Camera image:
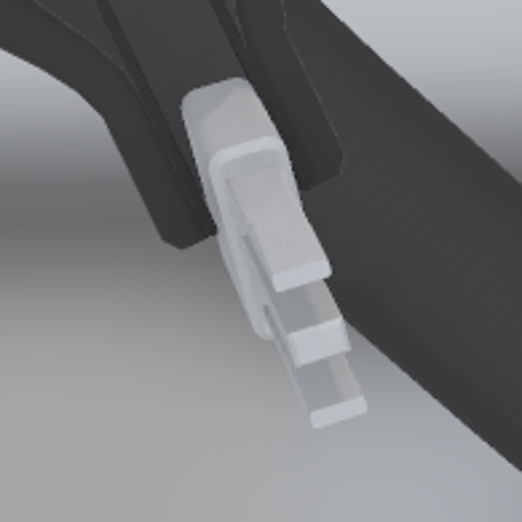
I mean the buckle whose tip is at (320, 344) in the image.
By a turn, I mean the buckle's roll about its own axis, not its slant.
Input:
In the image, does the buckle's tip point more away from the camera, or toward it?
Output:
Toward

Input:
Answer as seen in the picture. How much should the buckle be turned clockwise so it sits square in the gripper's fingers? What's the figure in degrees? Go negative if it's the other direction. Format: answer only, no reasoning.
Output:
-9.2

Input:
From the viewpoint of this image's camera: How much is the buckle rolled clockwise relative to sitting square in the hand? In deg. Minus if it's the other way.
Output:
9.2

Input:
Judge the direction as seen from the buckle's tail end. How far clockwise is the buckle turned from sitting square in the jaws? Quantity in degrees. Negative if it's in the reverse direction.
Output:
-9.2

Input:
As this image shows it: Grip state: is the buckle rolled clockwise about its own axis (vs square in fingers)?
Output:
Yes
